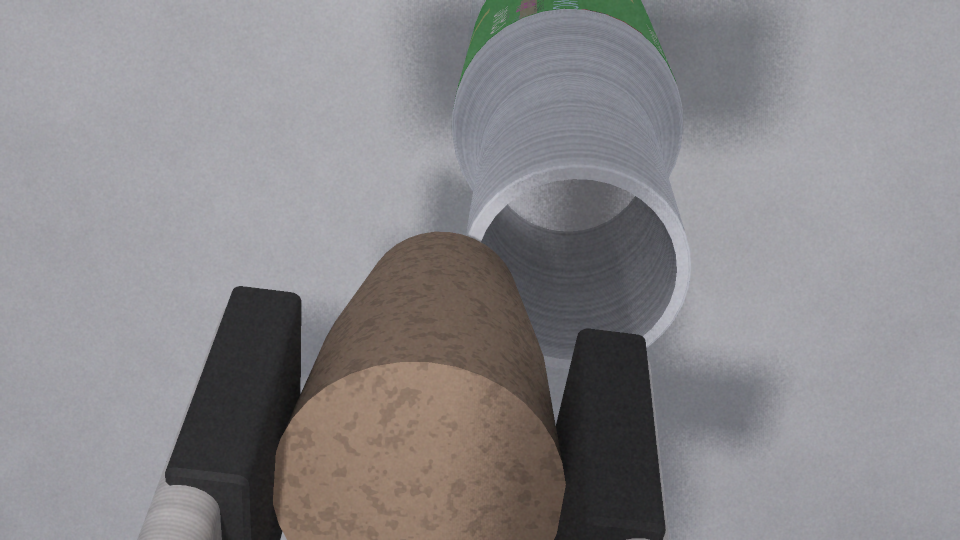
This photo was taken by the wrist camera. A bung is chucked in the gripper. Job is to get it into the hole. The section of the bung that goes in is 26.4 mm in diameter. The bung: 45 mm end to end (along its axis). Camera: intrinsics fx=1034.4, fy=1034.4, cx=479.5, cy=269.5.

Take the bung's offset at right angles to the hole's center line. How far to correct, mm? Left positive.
-17.8 mm
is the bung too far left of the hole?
yes
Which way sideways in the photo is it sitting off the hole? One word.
left
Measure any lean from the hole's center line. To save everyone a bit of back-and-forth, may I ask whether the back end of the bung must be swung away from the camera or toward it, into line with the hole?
Away
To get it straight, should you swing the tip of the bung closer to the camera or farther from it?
closer
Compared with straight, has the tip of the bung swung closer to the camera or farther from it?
farther
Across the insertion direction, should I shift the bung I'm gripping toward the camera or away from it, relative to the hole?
I should shift it toward the camera.
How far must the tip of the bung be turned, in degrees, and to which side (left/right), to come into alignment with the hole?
2 degrees, right
